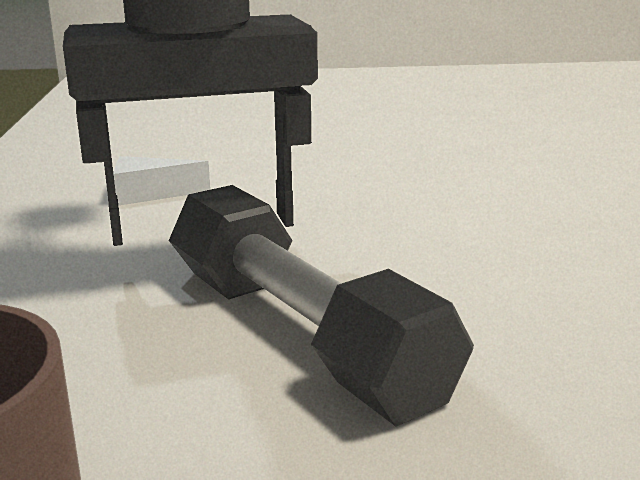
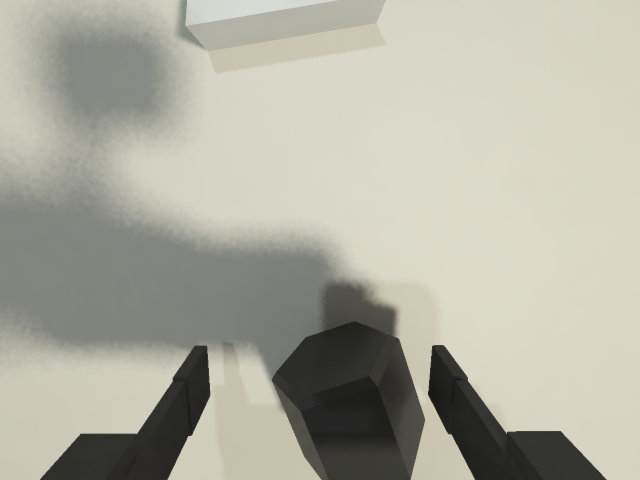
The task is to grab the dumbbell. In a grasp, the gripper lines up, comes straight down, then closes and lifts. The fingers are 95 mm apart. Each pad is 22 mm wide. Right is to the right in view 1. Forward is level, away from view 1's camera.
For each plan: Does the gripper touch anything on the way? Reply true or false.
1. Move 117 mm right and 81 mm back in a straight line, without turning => true
